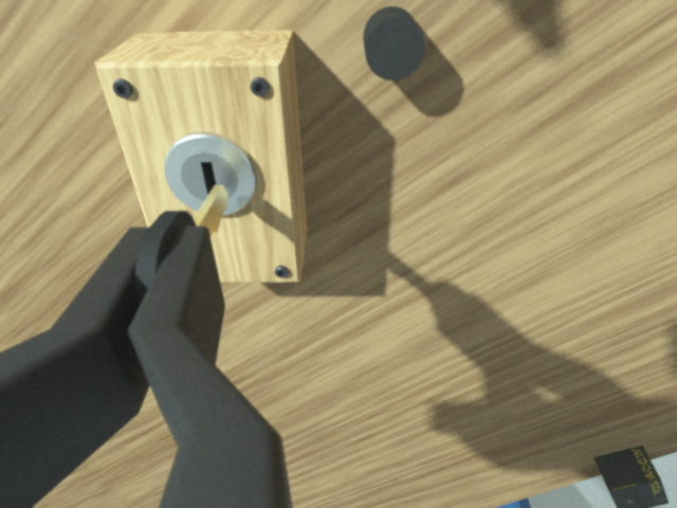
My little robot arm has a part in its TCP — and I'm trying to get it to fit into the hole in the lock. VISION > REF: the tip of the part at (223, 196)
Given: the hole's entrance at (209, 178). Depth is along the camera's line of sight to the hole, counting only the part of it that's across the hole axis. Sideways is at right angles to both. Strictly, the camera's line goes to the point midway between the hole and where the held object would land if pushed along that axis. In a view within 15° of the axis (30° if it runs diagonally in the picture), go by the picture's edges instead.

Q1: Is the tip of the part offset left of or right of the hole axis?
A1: Right
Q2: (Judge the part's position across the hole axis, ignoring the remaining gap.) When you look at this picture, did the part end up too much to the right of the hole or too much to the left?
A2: right
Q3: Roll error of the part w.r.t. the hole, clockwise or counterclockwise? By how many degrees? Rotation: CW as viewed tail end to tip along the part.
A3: 0°
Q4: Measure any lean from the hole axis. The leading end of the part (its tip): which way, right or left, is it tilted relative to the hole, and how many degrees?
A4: Right, 4°
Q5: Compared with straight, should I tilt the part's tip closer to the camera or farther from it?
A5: Closer to the camera.
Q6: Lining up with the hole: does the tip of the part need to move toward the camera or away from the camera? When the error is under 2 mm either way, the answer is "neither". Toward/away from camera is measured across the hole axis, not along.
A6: neither
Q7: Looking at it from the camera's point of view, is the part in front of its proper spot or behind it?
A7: behind
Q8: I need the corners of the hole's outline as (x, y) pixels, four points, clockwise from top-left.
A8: (200, 161), (211, 161), (218, 194), (207, 194)
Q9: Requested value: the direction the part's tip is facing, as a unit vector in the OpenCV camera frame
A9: [0.01, -0.50, 0.87]
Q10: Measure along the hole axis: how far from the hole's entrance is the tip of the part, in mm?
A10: 3 mm
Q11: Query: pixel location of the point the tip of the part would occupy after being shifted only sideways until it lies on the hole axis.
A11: (206, 184)
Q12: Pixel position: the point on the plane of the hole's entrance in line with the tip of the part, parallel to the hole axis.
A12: (226, 190)
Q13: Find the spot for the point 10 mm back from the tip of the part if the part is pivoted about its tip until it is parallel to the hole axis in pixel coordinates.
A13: (215, 218)
